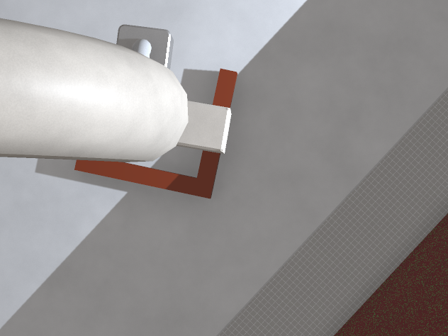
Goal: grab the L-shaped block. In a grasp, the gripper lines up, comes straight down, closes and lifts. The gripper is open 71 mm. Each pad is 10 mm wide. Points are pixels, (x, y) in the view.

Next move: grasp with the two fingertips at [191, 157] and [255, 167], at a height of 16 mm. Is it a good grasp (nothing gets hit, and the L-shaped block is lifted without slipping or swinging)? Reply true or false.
true
